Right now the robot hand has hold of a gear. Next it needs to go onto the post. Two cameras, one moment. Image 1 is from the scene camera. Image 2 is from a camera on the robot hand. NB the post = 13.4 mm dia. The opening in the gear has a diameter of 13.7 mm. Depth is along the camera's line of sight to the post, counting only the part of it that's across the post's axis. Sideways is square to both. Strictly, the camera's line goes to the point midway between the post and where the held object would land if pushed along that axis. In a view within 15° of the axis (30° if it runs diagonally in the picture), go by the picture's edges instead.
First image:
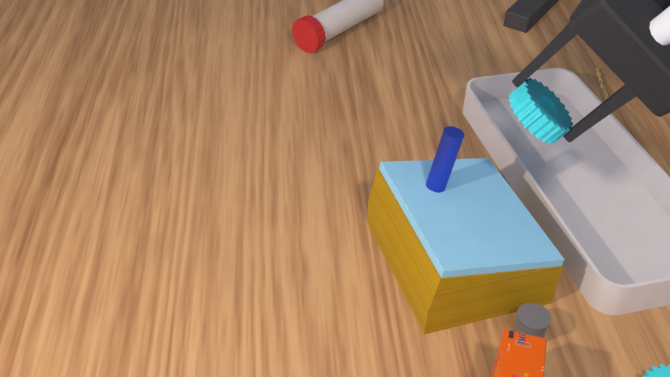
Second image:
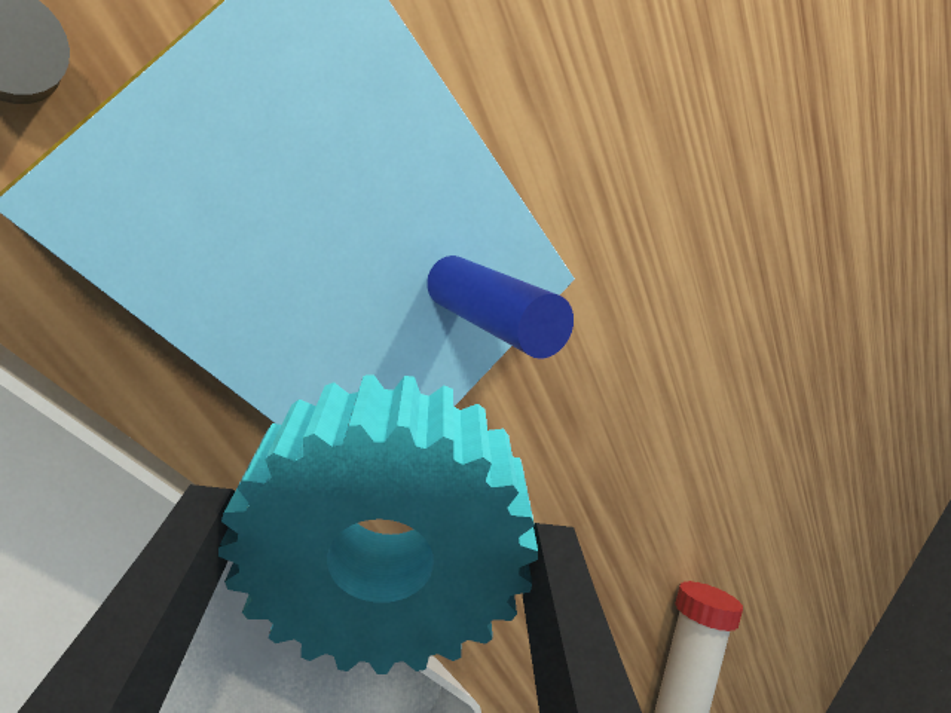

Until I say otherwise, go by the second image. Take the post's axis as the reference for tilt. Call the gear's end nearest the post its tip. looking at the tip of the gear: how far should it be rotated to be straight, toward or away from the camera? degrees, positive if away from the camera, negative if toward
-17°
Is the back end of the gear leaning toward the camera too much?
Yes
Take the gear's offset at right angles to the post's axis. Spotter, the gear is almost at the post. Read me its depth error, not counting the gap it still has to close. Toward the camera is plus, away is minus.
+19.7 mm
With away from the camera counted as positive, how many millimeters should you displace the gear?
19.7 mm
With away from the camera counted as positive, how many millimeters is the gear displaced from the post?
-19.7 mm
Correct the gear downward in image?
No
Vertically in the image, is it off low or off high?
Low
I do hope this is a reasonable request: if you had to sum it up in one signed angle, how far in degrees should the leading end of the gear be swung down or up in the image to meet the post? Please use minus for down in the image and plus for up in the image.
-20°
